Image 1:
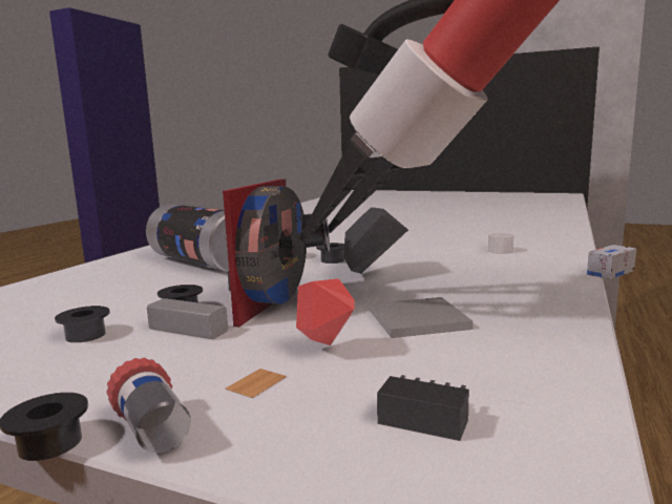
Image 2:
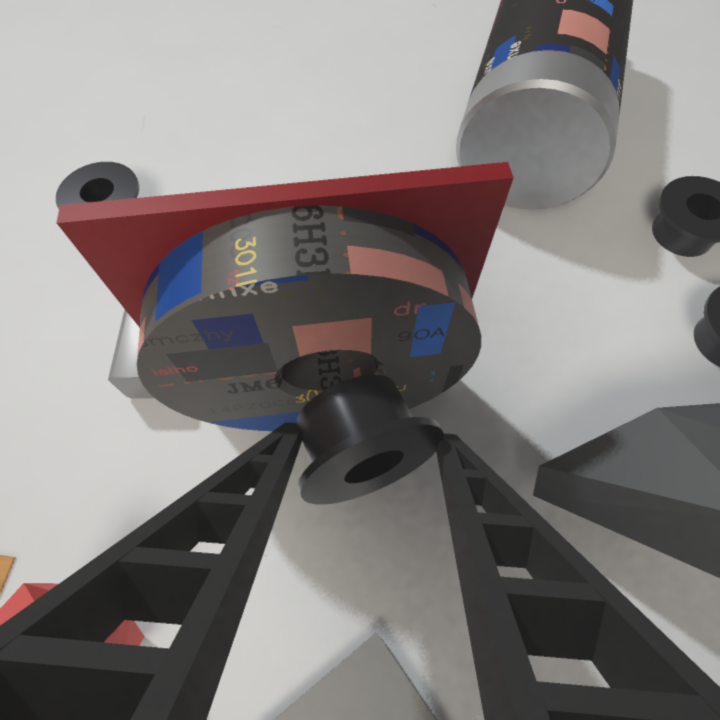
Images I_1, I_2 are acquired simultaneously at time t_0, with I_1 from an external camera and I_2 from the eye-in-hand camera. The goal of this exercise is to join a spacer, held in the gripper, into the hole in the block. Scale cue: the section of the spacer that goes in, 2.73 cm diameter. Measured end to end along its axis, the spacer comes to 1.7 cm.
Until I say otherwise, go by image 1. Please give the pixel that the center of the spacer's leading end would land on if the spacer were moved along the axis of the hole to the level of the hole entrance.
[288, 230]
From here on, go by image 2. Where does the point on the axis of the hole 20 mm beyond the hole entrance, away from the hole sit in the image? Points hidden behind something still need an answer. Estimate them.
[337, 442]
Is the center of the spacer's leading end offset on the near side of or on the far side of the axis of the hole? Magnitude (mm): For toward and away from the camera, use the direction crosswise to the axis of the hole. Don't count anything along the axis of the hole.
13.2 mm to the near side
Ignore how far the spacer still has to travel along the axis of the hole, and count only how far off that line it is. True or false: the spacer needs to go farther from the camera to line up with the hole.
True
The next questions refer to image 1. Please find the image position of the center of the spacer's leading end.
[305, 231]
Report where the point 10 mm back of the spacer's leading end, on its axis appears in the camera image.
[317, 229]
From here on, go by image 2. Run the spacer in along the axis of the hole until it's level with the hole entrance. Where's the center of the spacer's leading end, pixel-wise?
[341, 354]
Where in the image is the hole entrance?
[331, 376]
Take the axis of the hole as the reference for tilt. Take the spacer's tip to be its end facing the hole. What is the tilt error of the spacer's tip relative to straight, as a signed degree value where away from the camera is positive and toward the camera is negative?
+6°
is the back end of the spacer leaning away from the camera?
no
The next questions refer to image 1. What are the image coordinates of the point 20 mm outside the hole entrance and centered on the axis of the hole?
[309, 248]
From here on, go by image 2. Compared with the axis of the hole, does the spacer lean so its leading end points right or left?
left
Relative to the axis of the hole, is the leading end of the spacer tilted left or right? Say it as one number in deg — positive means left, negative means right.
15
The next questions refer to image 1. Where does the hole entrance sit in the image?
[287, 247]
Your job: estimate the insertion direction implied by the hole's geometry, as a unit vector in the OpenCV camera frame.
[-0.95, -0.04, 0.31]
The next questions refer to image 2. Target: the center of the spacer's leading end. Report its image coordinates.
[347, 407]
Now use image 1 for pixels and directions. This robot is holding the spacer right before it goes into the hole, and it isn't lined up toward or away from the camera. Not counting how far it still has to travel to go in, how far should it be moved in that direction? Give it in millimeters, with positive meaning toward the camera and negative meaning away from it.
+0.8 mm
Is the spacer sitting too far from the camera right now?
Yes
